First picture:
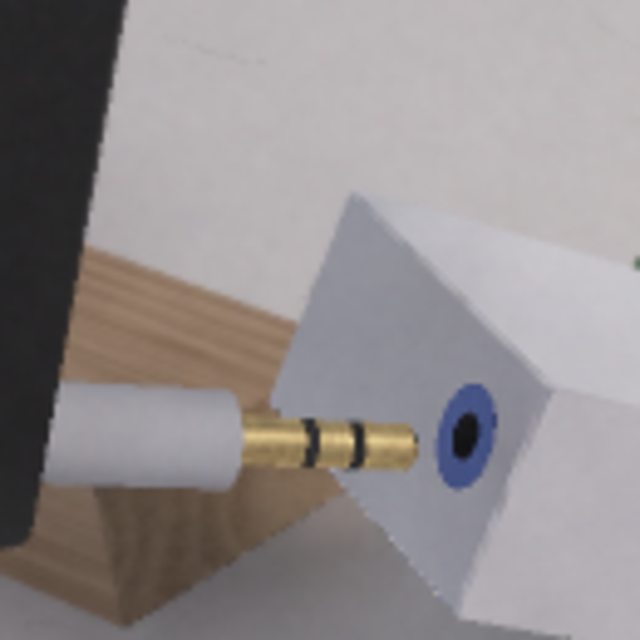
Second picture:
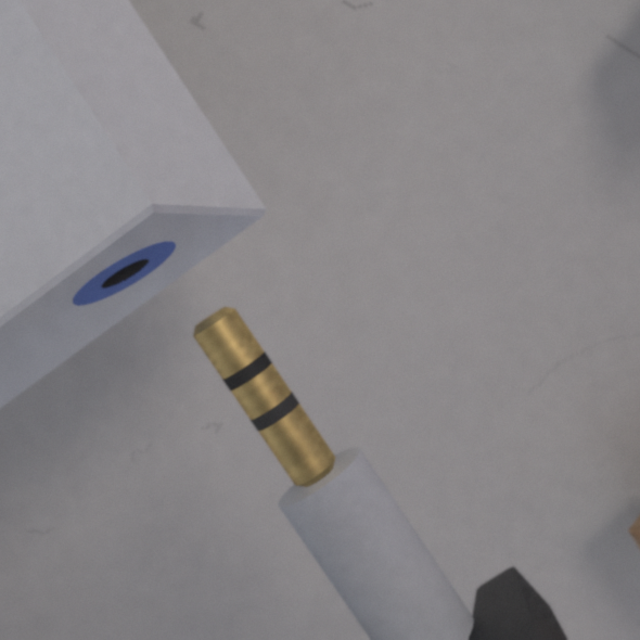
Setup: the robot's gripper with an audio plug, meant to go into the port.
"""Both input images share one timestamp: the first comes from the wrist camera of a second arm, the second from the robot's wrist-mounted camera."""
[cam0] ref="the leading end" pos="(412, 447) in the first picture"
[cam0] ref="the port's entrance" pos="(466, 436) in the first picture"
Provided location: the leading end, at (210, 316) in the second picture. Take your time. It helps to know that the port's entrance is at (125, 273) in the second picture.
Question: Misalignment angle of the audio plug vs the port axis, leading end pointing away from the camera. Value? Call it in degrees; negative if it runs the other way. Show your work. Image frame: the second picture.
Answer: If it were straight, the audio plug would be seen about 80° from end-on
It's seen about 92° from end-on
Its back end leans 92 - 80 = 12° away from the camera, so its leading end points towards the camera
So: -12
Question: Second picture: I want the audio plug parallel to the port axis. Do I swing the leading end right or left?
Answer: Right
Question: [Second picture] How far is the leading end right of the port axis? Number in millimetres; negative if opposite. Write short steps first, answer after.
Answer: Leading end at (210, 316), port at (125, 273)
Gap along the axis ≈ 6.0 mm
Pushed straight in, it lands at (165, 246)
Its miss has a component of 48.1 px right
Scale that way ≈ 14.52 px/mm
Offset = 48.1 / 14.52 = 3.3 mm
So: +3.3
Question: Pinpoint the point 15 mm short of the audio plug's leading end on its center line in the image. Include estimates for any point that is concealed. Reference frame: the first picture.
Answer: (211, 439)
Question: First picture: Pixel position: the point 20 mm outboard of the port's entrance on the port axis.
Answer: (225, 380)
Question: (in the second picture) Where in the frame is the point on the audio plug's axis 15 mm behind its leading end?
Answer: (326, 487)
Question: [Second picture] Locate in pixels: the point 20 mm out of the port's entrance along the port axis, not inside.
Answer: (277, 510)
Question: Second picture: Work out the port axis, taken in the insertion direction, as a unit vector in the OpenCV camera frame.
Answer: [-0.56, -0.83, 0.08]
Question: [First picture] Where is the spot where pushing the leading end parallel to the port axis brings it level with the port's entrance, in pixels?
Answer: (481, 463)
